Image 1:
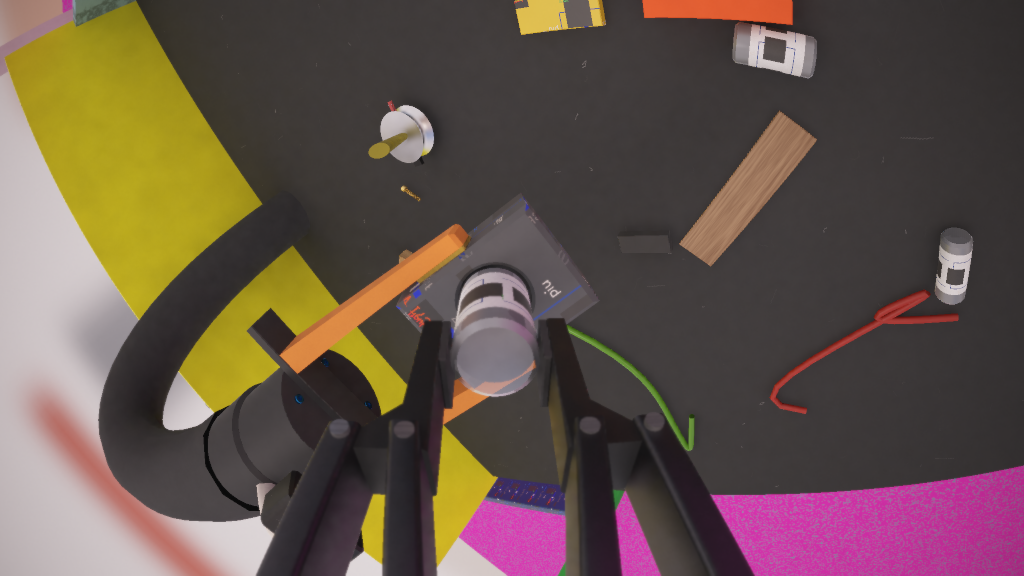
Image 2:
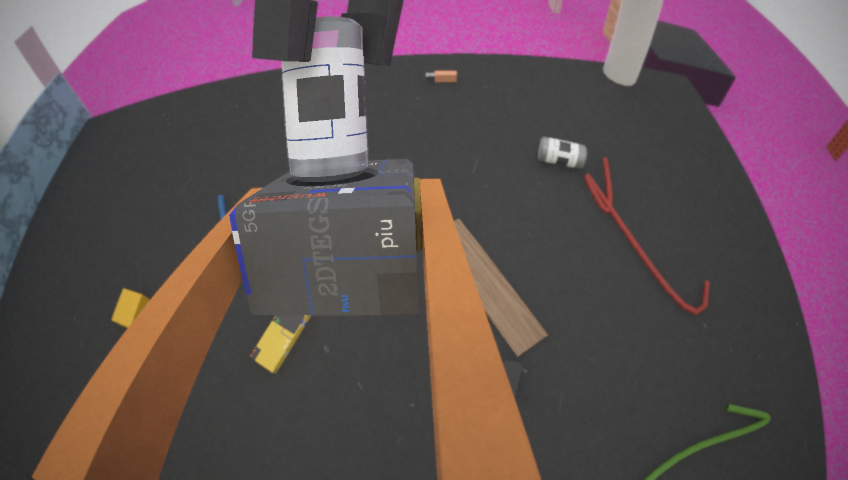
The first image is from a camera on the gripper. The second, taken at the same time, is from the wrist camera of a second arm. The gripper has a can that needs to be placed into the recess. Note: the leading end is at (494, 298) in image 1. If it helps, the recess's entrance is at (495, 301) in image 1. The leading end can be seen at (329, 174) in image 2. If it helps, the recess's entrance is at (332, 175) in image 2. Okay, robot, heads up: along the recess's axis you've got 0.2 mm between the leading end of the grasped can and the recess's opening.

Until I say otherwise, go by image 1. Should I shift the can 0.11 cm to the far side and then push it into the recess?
Yes. It's already straight, so go ahead.
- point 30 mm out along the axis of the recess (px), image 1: (496, 335)
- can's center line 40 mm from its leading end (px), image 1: (495, 346)
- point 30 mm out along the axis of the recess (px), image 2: (326, 83)
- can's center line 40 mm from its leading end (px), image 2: (322, 52)
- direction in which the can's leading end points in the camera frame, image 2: [0.02, 0.93, 0.37]
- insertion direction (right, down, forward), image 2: [0.02, 0.93, 0.36]
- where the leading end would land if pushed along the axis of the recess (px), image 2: (329, 175)
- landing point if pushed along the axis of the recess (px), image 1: (494, 298)
